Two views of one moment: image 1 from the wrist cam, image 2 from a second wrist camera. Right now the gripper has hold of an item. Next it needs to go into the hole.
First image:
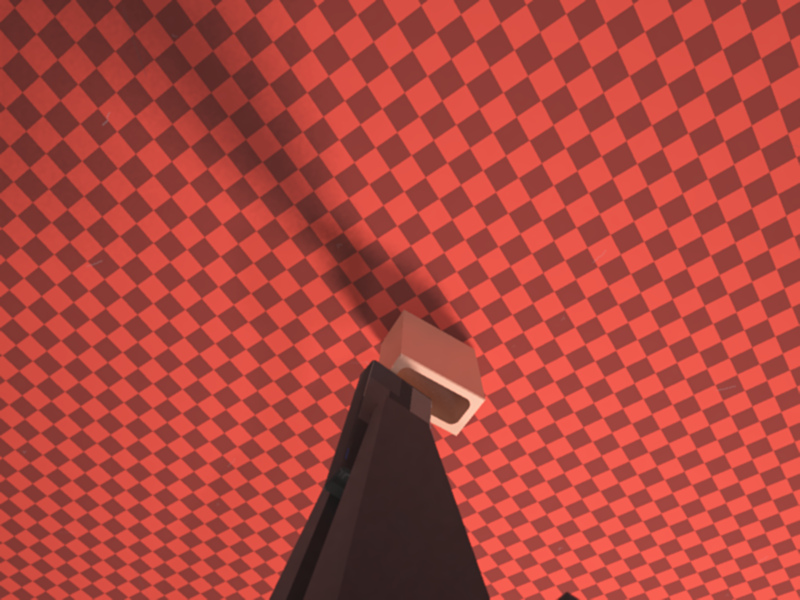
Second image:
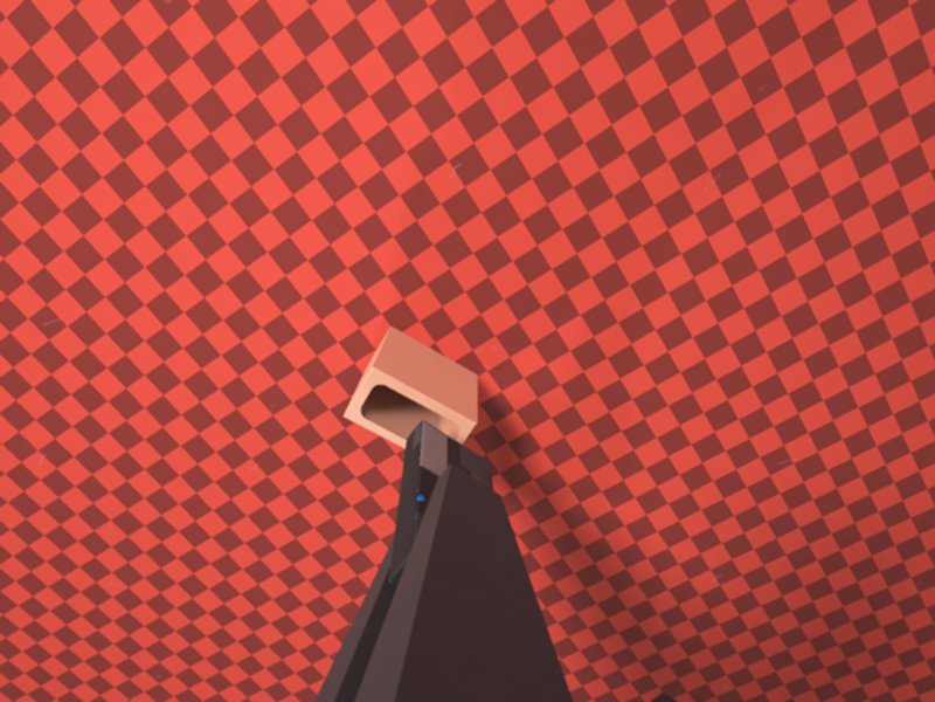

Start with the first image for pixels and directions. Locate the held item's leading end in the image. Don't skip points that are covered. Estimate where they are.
[396, 387]

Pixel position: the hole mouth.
[429, 396]

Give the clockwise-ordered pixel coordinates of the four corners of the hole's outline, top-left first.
[403, 364], [473, 402], [454, 427], [385, 390]

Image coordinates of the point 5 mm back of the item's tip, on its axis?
[394, 395]

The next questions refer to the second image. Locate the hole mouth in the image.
[410, 420]

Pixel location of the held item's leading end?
[448, 451]

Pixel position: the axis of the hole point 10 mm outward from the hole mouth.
[406, 438]

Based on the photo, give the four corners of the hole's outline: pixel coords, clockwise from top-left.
[376, 380], [463, 427], [441, 459], [356, 414]

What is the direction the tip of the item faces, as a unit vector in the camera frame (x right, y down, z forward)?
[-0.03, -0.38, 0.92]

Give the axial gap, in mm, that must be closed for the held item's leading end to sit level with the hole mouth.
5.3 mm

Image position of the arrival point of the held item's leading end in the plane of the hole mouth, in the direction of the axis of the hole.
[449, 441]

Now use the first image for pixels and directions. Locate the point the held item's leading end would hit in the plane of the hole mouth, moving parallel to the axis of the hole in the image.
[396, 379]

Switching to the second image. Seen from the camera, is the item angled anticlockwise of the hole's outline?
No

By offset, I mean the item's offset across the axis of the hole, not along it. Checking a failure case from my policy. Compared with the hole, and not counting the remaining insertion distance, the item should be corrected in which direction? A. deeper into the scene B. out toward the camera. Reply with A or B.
B

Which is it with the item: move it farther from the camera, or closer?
Move it closer to the camera, 4.8 mm.

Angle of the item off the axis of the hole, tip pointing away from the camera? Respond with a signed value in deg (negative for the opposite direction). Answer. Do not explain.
-1.3

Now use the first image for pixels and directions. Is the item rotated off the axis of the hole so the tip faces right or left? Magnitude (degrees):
right, 2.8 degrees

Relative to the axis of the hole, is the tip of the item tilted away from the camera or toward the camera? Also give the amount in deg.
away, 1.8 degrees
